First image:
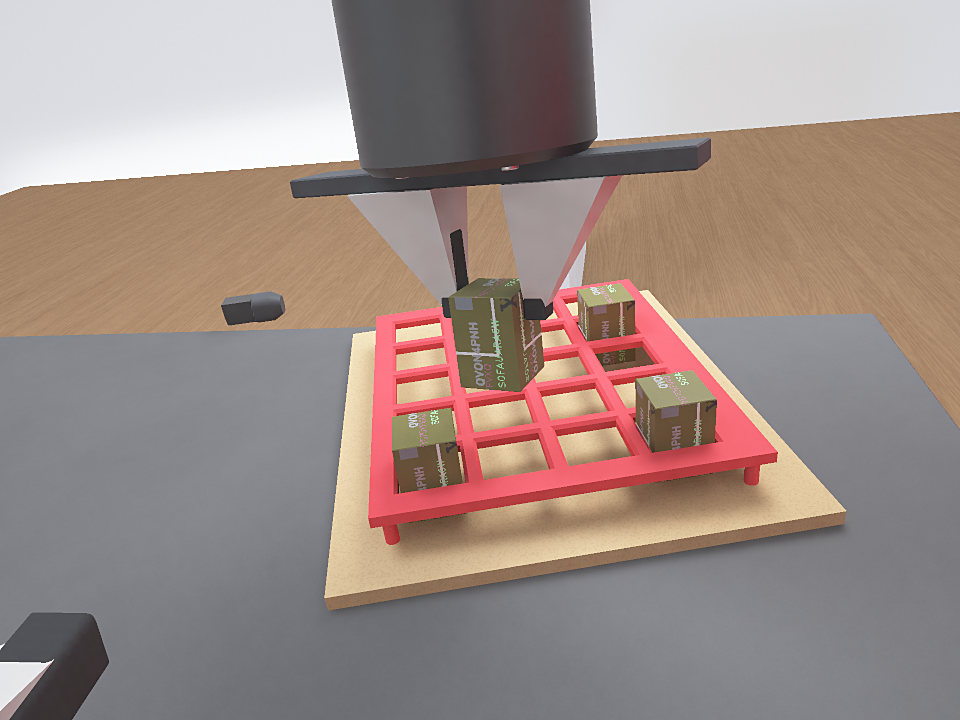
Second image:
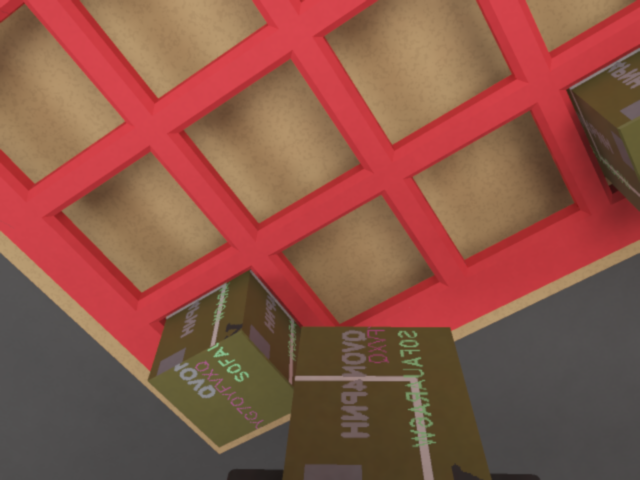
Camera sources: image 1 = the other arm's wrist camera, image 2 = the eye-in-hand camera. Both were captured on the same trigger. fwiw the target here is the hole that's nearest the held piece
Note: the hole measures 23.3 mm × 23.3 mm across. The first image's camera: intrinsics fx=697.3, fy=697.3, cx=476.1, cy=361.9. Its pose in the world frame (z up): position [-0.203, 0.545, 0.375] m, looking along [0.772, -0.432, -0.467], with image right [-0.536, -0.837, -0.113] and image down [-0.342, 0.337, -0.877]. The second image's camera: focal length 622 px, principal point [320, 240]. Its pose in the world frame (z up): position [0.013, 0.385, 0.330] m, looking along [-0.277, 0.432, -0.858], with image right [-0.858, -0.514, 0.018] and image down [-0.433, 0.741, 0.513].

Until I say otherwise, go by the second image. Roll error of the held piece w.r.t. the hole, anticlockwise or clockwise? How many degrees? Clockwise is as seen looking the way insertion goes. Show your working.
Across its leading end, its midline runs from [304, 384] to [445, 385]
Matched to the hole, that would run from [315, 413] to [437, 355]
So it's rolled about 31° clockwise
Final answer: 31° clockwise
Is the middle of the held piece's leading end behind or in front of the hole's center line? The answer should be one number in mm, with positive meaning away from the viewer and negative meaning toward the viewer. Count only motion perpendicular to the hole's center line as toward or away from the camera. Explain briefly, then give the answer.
The second image: leading end at [374, 385], hole at [359, 271]
The first image: leading end at [503, 377], hole at [511, 452]
Let g be the gap along the axis, d the offset away from the second image's camera, and s the offset to the right in the second image
s ≈ -0.1 mm
In the second image it looks 17.3 mm out along the axis: 0.56 g + 0.83 d = 17.3
In the first image it looks 25.2 mm out along the axis: 0.81 g - 0.55 d - 0.19 s = 25.2
Solving: g = 31.0 mm, d = -0.1 mm
Final answer: -0.1
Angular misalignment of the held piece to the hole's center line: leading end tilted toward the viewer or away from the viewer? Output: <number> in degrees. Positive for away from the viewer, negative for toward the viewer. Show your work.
If it were straight, the held piece would be seen about 44° from end-on
It's seen about 38° from end-on
Its rear end leans 44 - 38 = 6° toward the viewer, so its leading end points away from the viewer
Final answer: 6
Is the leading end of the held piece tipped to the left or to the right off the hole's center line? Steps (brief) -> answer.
Leading end at [374, 385]
10 mm back along its center line: [377, 431]
If it were straight, that would be at [381, 437]
The difference has a component of 3.2 px to the left
At about 7.28 px/mm, that's 3.2 / 7.28 = 0.4 mm
Its rear end leans asin(0.4 / 10) = 2° that way, so its leading end points to the right
Final answer: Right
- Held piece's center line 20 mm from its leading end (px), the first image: [496, 320]
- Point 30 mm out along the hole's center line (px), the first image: [503, 379]
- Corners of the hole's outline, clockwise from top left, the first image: [475, 439], [537, 430], [550, 467], [483, 477]
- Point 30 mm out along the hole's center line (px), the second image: [374, 381]
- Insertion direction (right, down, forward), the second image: [-0.02, -0.51, 0.86]
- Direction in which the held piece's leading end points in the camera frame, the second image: [0.04, -0.42, 0.91]
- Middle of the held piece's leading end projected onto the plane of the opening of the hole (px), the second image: [359, 271]
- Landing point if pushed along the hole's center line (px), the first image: [511, 452]
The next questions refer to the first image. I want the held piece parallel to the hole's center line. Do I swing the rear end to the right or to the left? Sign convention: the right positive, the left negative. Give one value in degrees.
0
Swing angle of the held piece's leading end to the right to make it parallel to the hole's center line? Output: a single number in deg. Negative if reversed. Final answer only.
0
